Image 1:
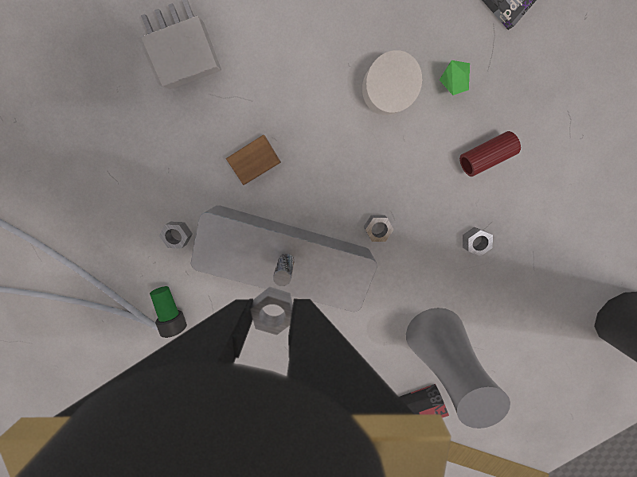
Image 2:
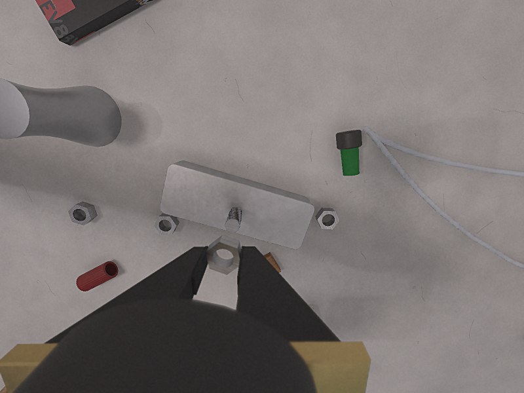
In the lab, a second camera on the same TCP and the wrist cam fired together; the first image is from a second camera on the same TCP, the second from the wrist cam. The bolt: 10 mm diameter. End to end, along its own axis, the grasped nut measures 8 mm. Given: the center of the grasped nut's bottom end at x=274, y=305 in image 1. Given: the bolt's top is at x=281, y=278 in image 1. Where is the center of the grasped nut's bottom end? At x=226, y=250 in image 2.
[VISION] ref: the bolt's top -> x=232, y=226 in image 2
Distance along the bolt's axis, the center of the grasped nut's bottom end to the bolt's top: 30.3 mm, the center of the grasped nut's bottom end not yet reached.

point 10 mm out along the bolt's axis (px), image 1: x=279, y=287
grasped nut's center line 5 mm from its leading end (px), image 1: x=273, y=311
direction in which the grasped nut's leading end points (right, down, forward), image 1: [-0.06, -0.29, 0.95]
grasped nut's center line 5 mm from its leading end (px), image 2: x=224, y=255
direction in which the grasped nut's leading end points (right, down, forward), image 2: [0.03, -0.26, 0.96]
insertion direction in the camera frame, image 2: [-0.01, -0.26, 0.97]
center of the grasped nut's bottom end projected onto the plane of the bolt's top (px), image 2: x=232, y=228
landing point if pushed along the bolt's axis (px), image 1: x=281, y=276
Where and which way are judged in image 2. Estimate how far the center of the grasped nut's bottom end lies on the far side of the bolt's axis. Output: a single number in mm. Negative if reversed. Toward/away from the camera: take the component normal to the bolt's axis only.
1.4
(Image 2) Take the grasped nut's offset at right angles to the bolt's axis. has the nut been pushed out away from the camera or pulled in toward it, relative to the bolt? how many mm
pushed out away from the camera, 1.4 mm
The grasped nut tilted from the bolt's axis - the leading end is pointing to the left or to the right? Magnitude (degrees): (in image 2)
right, 2°
